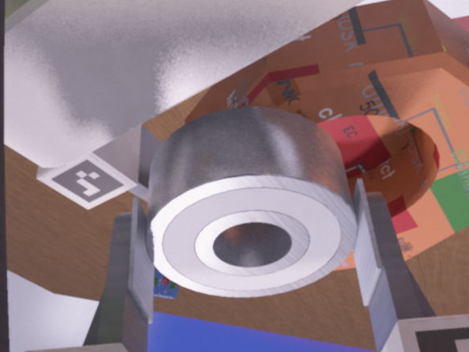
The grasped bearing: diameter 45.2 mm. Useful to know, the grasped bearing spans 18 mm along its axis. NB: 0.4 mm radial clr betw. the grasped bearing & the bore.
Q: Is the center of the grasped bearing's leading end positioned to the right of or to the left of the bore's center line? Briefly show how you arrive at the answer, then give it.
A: Leading end at (247, 181), bore at (343, 183)
Gap along the axis ≈ 1.5 mm
Pushed straight in, it lands at (246, 177)
Its miss has a component of 94.6 px to the left
Scale that way ≈ 4.17 px/mm
Offset = 94.6 / 4.17 = 22.7 mm
Answer: left
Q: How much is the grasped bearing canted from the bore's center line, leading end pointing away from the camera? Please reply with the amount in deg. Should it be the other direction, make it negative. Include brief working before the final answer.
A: Leading end at (247, 181)
10 mm back along its center line: (249, 215)
If it were straight, that would be at (250, 216)
The difference has a component of 1.5 px nearer to the camera
At about 2.56 px/mm, that's 1.5 / 2.56 = 0.6 mm
Its tail end leans asin(0.6 / 10) = 3° that way, so its leading end points further from the camera
Answer: 3
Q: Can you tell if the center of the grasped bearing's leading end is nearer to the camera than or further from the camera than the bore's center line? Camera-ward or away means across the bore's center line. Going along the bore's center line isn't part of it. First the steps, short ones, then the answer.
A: Leading end at (247, 181), bore at (343, 183)
Gap along the axis ≈ 1.5 mm
Pushed straight in, it lands at (246, 177)
Its miss has a component of 21.6 px nearer to the camera
Scale that way ≈ 2.54 px/mm
Offset = 21.6 / 2.54 = 8.5 mm
Answer: nearer
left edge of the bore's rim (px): (251, 197)
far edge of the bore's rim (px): (344, 232)
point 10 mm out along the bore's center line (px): (350, 217)
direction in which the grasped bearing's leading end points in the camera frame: [-0.06, -0.80, 0.59]
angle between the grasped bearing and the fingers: 4°
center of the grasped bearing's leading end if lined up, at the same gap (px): (344, 188)
